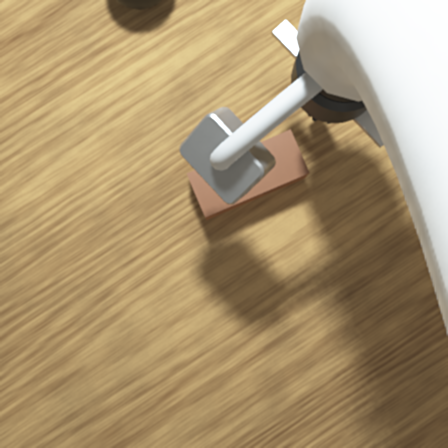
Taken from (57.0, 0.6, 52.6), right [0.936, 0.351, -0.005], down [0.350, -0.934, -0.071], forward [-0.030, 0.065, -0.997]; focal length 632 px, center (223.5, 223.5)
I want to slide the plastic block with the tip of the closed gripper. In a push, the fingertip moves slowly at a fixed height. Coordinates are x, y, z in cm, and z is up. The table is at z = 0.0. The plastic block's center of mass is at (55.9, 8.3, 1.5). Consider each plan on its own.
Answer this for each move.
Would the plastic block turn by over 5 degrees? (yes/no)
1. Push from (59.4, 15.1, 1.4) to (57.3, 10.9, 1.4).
no
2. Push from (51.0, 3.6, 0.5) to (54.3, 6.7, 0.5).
no
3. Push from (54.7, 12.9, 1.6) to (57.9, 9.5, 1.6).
yes
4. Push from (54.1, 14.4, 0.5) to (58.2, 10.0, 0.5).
yes
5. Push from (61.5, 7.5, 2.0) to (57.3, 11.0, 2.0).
yes
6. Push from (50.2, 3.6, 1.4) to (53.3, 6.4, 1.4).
no
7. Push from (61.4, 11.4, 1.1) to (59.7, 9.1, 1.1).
yes
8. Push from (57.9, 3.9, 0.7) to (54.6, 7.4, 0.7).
yes
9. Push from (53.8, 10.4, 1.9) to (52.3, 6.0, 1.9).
yes
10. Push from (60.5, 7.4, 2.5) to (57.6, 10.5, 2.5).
yes
